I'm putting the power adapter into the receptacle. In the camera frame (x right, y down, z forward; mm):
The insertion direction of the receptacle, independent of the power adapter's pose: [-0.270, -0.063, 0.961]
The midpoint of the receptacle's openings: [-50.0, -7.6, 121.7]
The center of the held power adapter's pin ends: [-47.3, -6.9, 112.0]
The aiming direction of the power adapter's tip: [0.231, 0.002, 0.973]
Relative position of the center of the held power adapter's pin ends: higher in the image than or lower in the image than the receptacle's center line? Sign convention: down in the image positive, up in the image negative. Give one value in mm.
0.0

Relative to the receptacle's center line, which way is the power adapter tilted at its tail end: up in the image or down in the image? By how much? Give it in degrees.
4° up

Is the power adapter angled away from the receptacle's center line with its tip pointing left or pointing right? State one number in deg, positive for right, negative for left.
29
